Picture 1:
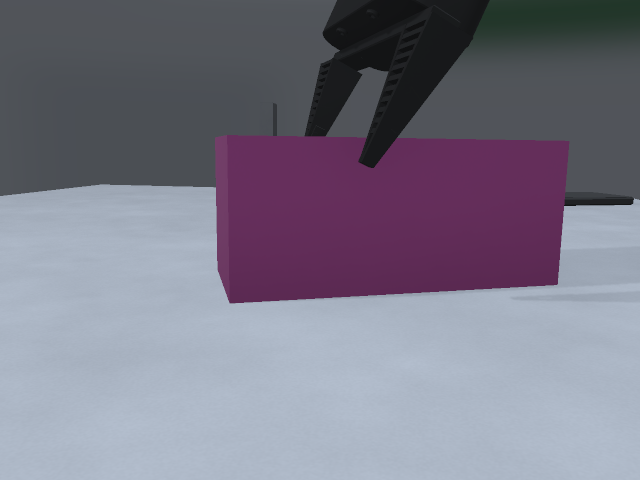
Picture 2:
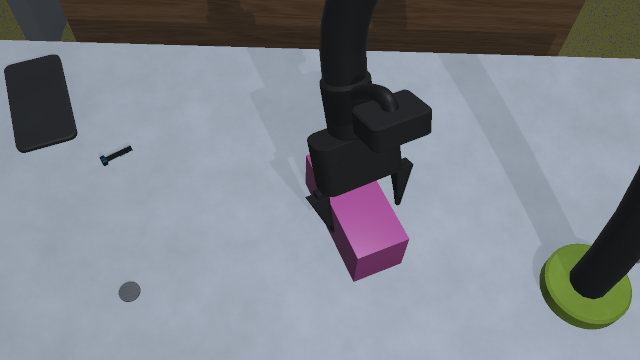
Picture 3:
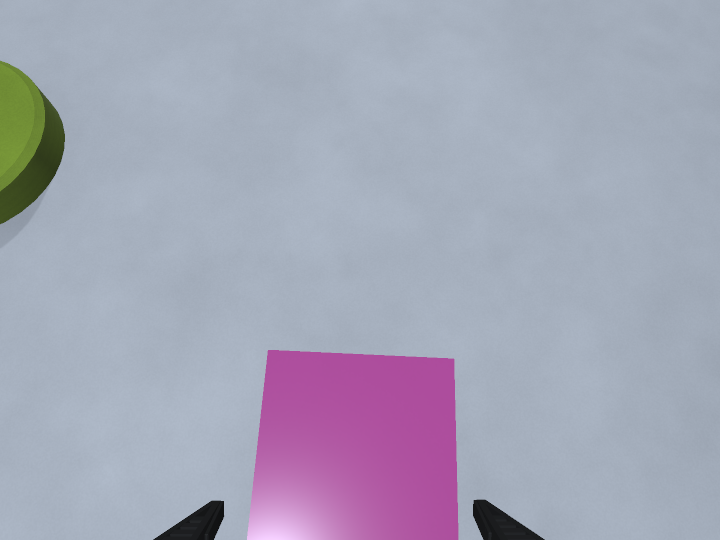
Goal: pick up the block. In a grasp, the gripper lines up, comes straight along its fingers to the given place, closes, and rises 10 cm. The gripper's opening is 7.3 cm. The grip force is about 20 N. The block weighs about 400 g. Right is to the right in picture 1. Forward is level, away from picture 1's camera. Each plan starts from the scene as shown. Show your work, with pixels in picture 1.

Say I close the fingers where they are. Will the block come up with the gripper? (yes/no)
Open fingertips: [306, 159] and [363, 164]
Their height above the table: 4.9 cm
Way in: clear.
The fingers overlap it by 1.2 cm from their tips.
Width at the pads: 5.7 cm
Once gripped, the pads press on it head-on.
Weight: about 400 g
Center of mass: [381, 209]
The pads can hold that.
Answer: yes

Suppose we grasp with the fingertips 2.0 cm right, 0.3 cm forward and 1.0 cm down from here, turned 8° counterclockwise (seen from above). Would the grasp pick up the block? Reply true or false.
Open fingertips: [339, 182] and [432, 194]
Their height above the table: 3.8 cm
Way in: clear.
The fingers overlap it by 2.3 cm from their tips.
Width at the pads: 5.9 cm
Once gripped, the pads press on it about 10° from head-on.
Weight: about 400 g
Center of mass: [381, 209]
The pads can hold that.
Answer: true

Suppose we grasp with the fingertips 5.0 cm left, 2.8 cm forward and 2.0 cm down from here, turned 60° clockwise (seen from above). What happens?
Open fingertips: [147, 207] and [277, 197]
Their height above the table: 2.9 cm
Way in: clear.
The fingers overlap it by 3.3 cm from their tips.
They meet a corner or a slope.
That's too steep for friction to hold.
Answer: It slips out of the fingers as they lift.
